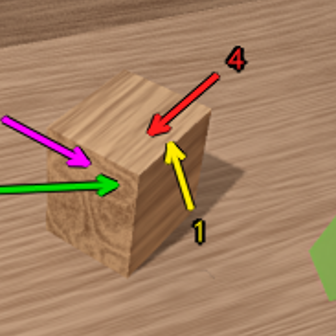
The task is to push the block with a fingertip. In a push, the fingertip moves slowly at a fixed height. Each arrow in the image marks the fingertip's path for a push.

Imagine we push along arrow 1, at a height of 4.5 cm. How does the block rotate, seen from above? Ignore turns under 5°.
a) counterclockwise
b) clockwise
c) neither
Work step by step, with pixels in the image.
The push goes from (190, 207) to (170, 145).
In the image, it goes mostly up.
The center of mass is at (125, 172). Projected to the push's height, it's at (127, 149).
The push's line passes right of the center of mass.
Pushing up, right of the center of mass, turns it counterclockwise.
Answer: a
